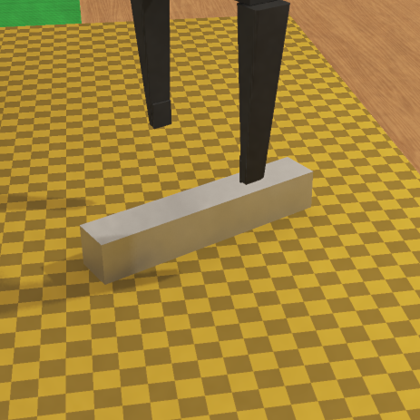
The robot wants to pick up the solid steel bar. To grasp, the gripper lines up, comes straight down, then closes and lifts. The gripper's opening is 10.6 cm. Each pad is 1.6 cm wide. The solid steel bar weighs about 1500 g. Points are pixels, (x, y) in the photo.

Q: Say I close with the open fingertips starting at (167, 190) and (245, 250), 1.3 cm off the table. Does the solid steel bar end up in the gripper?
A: Yes.
